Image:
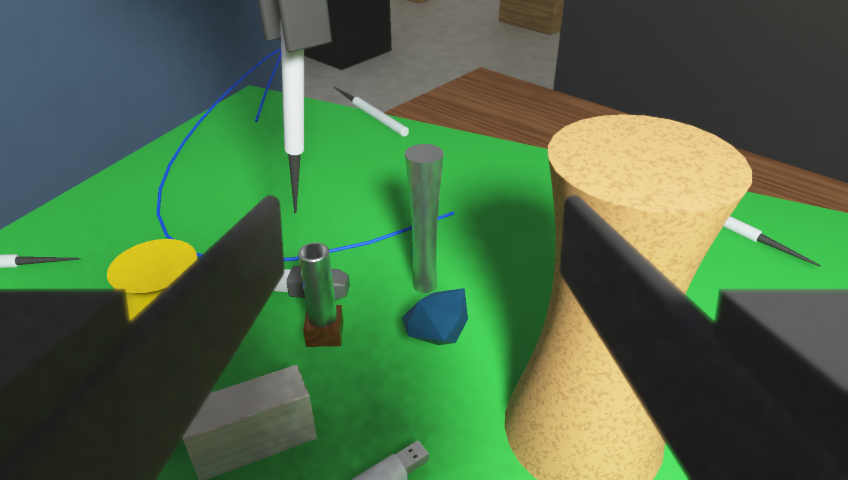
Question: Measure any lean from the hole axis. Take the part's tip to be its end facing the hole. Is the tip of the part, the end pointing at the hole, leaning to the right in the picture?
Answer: No
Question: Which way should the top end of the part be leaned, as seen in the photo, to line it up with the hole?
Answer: Left
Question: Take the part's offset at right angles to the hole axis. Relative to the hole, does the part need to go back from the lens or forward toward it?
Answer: Forward toward the lens, 2 mm.
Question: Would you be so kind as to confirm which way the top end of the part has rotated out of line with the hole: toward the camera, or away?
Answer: Toward
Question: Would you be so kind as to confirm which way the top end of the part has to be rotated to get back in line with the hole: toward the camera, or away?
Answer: Away
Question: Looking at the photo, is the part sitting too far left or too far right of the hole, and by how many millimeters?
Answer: Too far left, 6 mm
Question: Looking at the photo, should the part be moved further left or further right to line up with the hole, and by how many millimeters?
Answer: Further right, 6 mm
